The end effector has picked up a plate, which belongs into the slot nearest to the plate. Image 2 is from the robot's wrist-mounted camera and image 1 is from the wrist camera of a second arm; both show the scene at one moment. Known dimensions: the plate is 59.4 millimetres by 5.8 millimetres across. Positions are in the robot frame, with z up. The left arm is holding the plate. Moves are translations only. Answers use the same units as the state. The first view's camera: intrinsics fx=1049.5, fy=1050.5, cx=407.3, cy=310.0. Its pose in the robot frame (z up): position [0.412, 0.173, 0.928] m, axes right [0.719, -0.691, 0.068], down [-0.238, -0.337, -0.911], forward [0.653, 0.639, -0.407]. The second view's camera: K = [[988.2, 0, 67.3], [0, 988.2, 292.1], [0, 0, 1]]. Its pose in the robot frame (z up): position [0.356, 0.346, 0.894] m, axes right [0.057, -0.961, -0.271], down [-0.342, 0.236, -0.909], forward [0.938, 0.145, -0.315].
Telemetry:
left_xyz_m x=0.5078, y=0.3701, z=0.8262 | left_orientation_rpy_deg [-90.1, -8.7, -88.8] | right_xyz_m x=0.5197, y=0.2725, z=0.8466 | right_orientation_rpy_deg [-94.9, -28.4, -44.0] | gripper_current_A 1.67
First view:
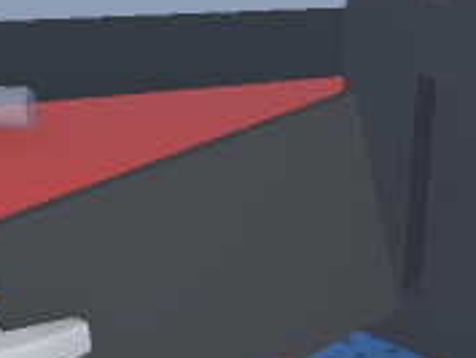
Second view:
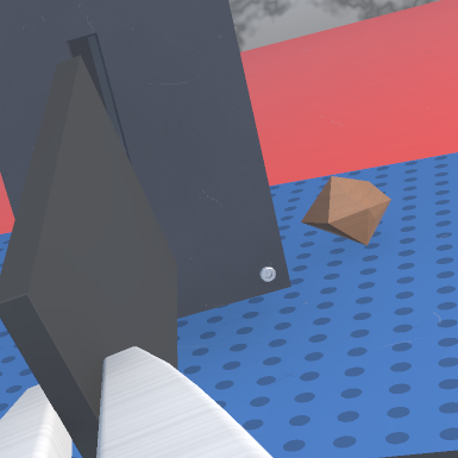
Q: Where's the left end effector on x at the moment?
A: 0.5078

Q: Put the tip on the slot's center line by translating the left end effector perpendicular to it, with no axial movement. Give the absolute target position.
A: x=0.5078, y=0.3701, z=0.8262
